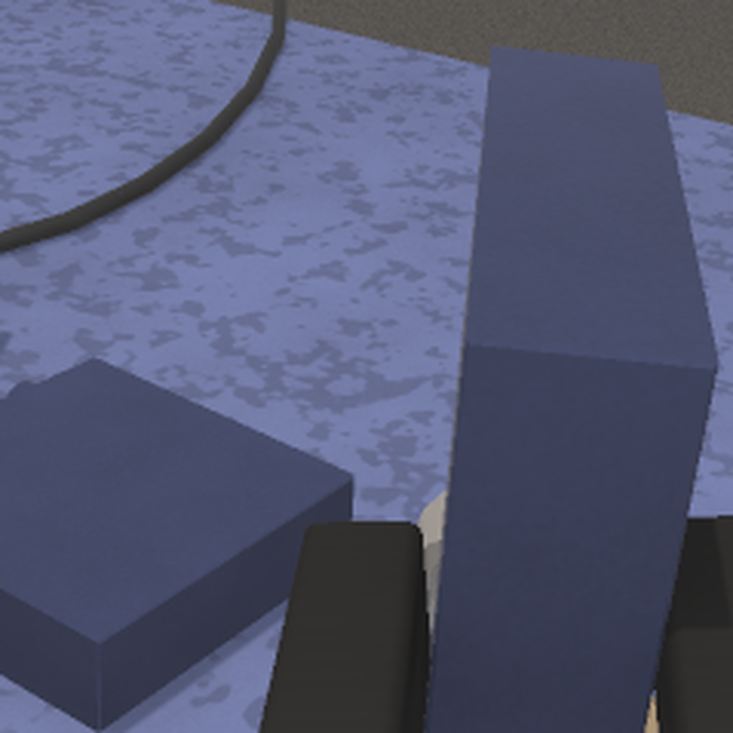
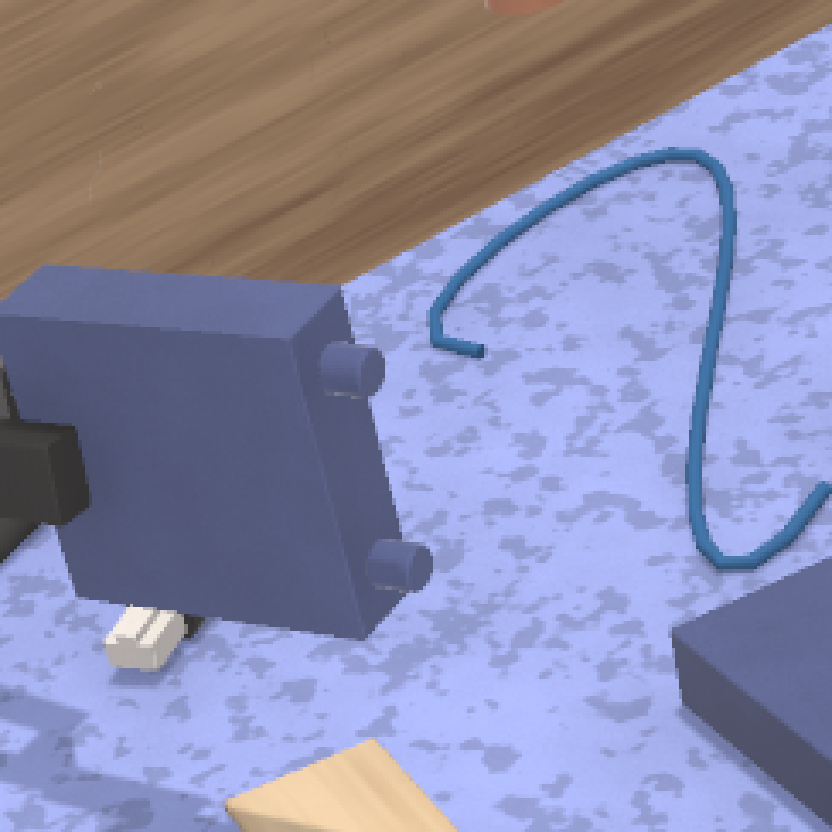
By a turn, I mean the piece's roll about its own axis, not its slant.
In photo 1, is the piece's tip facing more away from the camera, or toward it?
Away
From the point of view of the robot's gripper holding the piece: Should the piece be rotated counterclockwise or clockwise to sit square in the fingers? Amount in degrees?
Counterclockwise, 8 deg
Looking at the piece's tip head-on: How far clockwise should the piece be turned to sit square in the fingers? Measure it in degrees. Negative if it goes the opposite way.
8
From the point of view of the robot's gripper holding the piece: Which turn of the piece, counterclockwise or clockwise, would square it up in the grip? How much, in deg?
Counterclockwise, 8 deg
